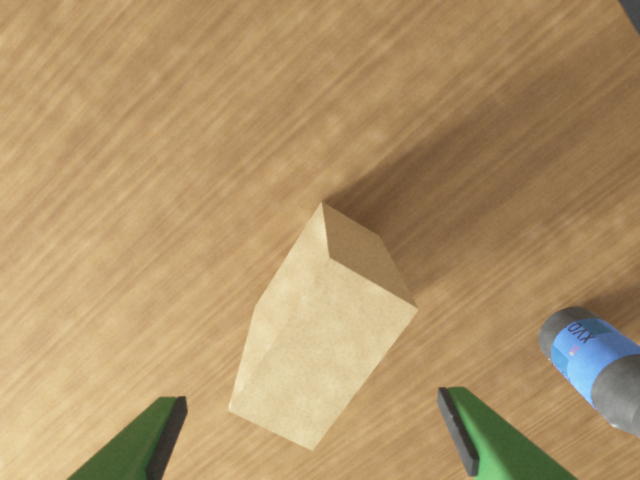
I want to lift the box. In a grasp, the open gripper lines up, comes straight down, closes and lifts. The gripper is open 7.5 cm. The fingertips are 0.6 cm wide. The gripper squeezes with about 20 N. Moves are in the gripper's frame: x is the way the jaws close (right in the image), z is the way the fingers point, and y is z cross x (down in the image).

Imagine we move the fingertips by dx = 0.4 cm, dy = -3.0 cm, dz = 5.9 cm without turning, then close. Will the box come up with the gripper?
No.
